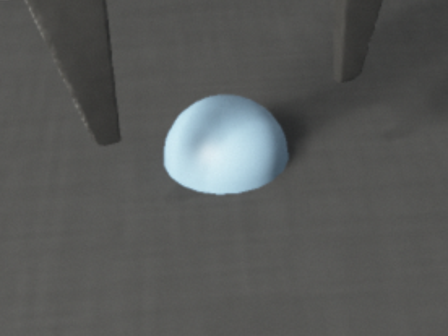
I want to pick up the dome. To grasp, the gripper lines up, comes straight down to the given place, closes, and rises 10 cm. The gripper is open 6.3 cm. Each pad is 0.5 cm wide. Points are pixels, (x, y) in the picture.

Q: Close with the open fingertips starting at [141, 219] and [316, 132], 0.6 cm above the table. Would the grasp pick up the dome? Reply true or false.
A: false
